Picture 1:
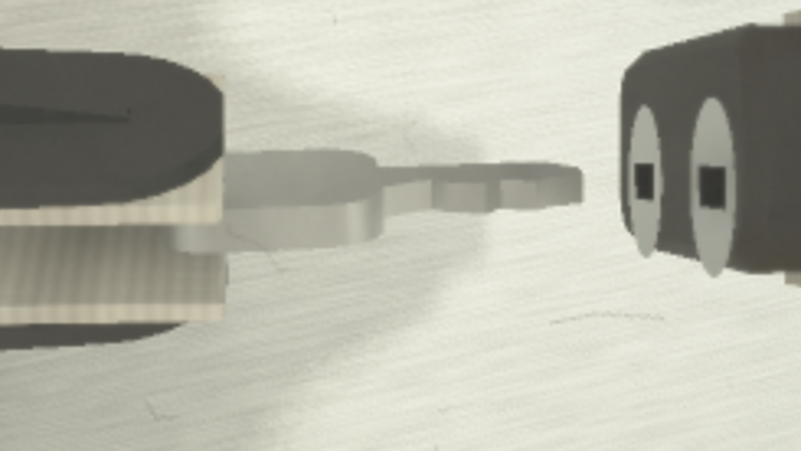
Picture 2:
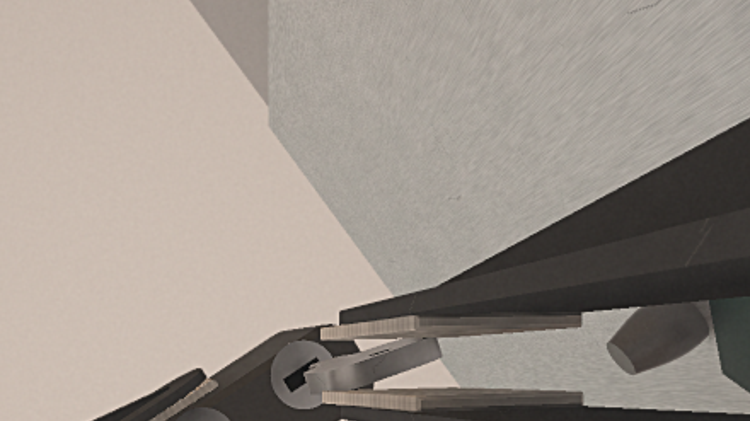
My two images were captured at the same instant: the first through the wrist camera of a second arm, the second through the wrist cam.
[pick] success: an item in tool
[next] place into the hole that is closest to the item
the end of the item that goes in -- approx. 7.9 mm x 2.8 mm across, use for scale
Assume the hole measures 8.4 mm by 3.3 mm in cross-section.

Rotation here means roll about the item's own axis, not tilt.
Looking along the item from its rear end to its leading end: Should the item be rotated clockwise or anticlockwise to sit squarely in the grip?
clockwise

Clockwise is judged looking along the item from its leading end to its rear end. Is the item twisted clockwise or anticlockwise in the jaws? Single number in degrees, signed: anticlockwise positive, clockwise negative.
-17

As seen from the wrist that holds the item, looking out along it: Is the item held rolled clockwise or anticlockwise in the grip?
anticlockwise

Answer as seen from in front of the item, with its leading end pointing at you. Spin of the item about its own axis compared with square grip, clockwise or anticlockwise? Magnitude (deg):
clockwise, 17°
